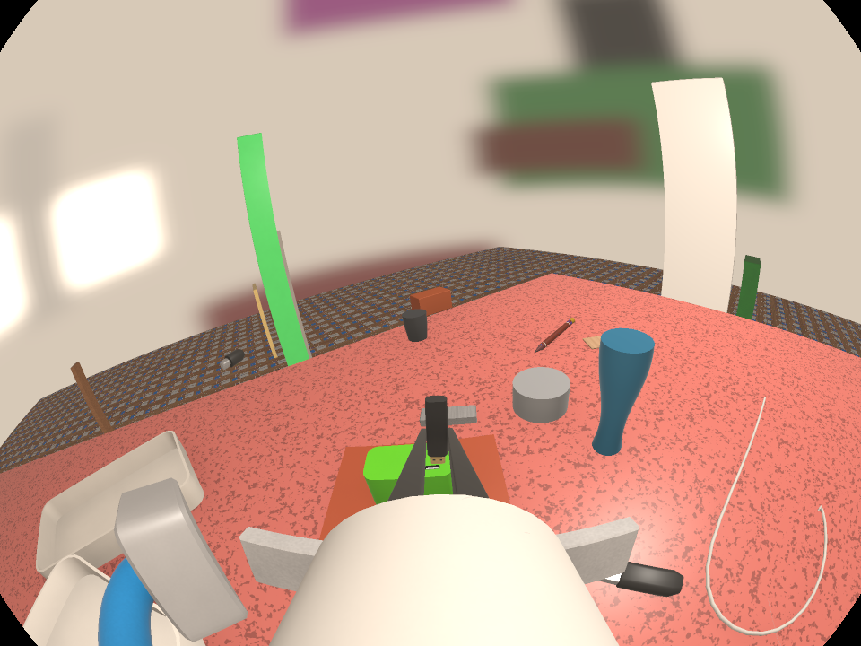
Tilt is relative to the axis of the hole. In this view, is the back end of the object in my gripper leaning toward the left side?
No

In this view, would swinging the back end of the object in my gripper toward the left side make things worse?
No

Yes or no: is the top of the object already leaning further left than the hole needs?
no

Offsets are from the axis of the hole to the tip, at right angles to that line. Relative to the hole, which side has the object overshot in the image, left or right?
Right

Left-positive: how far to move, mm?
3.5 mm
